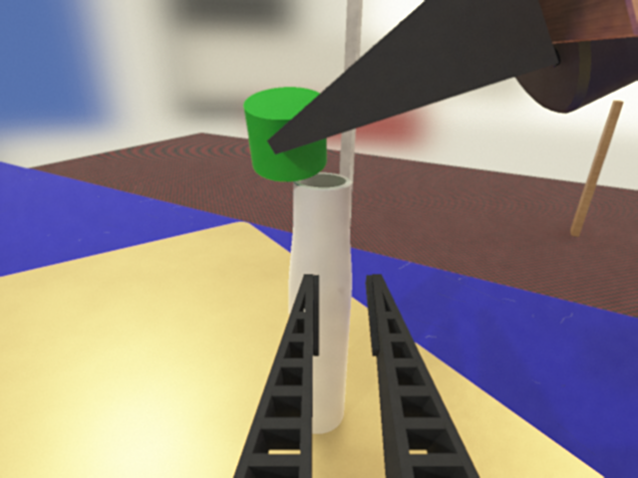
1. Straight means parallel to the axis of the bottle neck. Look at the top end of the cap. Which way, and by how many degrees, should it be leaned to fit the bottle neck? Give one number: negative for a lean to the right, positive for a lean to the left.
-3°
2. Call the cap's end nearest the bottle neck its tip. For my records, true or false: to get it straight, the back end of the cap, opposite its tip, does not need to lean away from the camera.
False
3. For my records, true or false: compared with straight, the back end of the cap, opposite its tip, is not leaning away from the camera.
True
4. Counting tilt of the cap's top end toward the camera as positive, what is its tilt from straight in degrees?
16°
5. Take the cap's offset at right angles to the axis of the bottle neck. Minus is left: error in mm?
-12 mm
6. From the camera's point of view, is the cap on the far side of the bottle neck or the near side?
The far side
